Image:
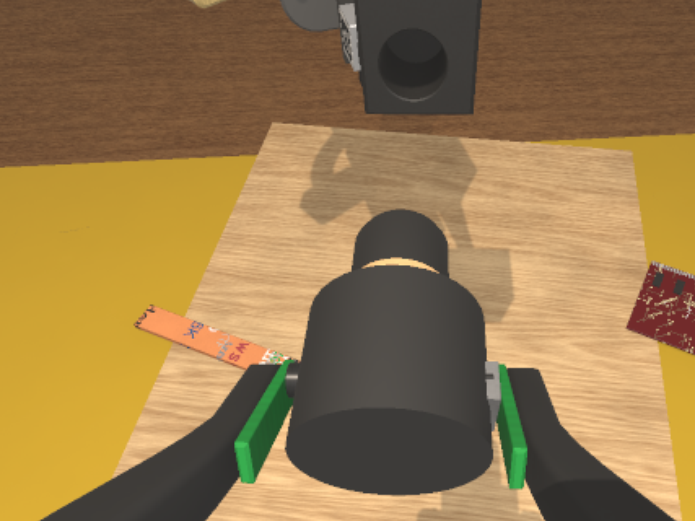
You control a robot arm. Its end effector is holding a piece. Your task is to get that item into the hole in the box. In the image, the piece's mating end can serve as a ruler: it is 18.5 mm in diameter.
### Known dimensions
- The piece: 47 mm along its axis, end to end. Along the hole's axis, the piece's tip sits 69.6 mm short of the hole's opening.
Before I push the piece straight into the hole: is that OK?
Yes. It's lined up and straight, so push it straight in.
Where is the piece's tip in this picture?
(402, 241)
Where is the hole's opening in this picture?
(413, 67)
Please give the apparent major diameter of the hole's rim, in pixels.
70 px
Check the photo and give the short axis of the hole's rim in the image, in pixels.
67 px
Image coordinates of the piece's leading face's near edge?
(404, 209)
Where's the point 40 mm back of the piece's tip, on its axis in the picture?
(391, 419)
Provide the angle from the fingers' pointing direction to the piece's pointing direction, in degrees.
29 degrees
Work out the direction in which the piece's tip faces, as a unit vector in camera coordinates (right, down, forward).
[0.02, -0.82, 0.57]
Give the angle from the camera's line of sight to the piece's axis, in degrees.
43 degrees
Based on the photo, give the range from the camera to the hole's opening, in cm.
16.5 cm
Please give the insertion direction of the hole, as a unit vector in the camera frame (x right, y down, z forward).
[0.03, -0.82, 0.57]
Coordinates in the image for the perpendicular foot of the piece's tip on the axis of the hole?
(401, 241)
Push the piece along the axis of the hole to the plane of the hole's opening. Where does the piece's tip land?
(413, 67)
